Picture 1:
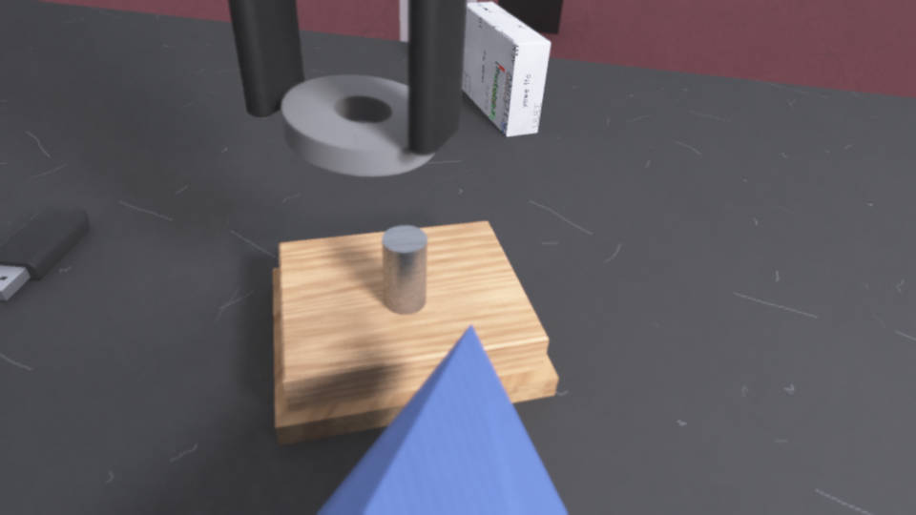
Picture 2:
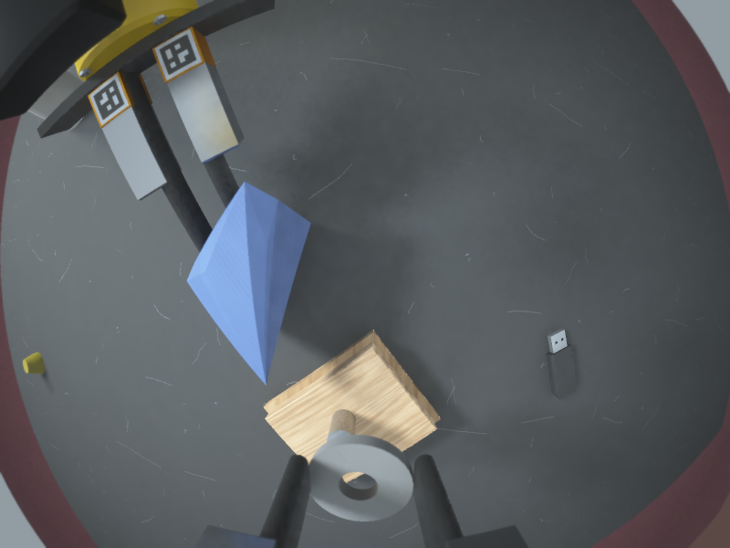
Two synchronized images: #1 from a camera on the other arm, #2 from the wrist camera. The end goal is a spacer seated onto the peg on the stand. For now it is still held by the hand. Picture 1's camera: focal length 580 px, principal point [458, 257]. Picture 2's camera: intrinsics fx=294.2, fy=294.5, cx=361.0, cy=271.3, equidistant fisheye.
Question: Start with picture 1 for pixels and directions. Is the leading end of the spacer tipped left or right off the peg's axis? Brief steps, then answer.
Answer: Leading end at [362, 134]
10 mm back along its center line: [364, 95]
If it were straight, that would be at [359, 94]
The difference has a component of 4.3 px right
At about 4.46 px/mm, that's 4.3 / 4.46 = 1.0 mm
Its rear end leans asin(1.0 / 10) = 6° that way, so its leading end points left
Answer: left

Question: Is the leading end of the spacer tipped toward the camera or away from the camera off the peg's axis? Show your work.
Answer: If it were straight, the spacer would be seen about 64° from end-on
It's seen about 60° from end-on
Its rear end leans 64 - 60 = 4° toward the camera, so its leading end points away from the camera
Answer: away

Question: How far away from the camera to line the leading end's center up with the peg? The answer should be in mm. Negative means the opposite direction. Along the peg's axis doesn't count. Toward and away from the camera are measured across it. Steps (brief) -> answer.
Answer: Picture 1: leading end at [362, 134], peg at [404, 238]
Picture 2: leading end at [360, 475], peg at [340, 441]
Let g be the gap along the axis, d the offset away from picture 1's camera, and s the offset to the right in picture 1
s ≈ -9.9 mm
In picture 1 it looks 24.8 mm out along the axis: 0.8 g + 0.59 d + 0.02 s = 24.8
In picture 2 it looks 8.6 mm across the axis (right is positive): 0.6 d - 0.8 s = 8.6
Solving: g = 30.4 mm, d = 1.1 mm
Answer: -1.1

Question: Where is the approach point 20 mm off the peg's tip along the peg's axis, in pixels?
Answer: [404, 174]

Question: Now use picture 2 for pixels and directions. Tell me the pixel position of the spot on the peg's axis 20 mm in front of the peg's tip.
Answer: [336, 466]

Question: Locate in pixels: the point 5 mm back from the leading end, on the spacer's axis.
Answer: [358, 484]

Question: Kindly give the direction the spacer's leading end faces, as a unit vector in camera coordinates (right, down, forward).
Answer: [0.12, 0.03, 0.99]

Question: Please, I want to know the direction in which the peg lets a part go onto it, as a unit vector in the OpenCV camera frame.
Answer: [0.01, 0.03, 1.00]

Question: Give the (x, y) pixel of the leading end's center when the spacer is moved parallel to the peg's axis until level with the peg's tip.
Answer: [361, 435]

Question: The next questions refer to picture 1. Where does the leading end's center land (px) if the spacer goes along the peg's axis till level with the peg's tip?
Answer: [367, 237]

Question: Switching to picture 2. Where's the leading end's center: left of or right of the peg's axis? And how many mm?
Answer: 8.9 mm right

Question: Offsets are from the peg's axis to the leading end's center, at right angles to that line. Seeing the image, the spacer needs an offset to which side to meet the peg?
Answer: The left

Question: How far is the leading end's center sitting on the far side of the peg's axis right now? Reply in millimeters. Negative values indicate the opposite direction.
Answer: -4.4

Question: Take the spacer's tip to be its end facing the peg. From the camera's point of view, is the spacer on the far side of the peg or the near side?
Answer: The near side
